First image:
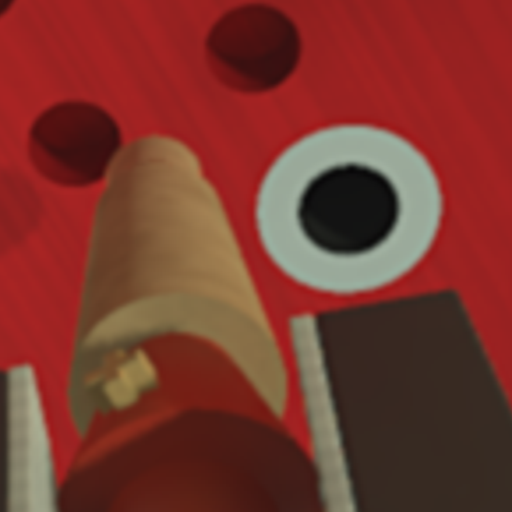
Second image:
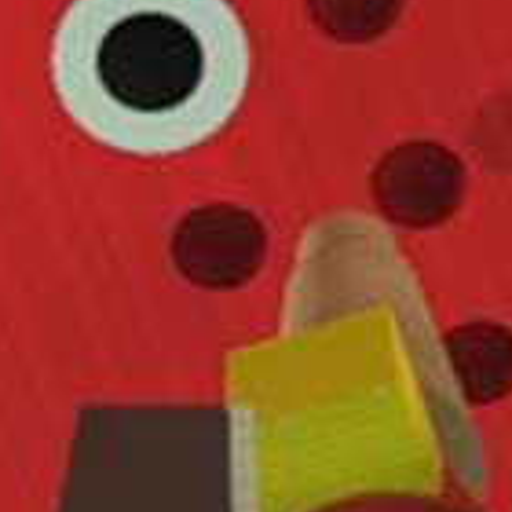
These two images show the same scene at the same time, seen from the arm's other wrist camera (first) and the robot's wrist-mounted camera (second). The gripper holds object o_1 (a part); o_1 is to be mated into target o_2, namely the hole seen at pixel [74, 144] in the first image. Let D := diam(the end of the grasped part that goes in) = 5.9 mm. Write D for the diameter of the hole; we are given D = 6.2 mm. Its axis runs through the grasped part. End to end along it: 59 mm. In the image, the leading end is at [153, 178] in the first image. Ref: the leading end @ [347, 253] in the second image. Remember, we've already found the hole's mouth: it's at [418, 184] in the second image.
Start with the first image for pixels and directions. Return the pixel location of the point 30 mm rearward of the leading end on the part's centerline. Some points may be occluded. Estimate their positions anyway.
[180, 419]
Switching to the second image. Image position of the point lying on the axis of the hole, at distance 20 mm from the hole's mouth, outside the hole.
[444, 326]
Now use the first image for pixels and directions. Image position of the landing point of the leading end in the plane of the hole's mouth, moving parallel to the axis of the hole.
[146, 121]
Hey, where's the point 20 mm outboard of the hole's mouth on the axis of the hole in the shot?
[81, 282]
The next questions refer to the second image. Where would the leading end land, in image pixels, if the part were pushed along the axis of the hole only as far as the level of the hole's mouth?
[340, 194]
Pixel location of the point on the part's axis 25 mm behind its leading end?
[370, 457]
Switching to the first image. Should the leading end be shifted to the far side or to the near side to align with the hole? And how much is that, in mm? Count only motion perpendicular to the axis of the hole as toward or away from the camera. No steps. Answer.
far side, 1.2 mm
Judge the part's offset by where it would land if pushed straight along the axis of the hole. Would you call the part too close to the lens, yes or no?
Yes
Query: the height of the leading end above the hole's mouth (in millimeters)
8.9 mm
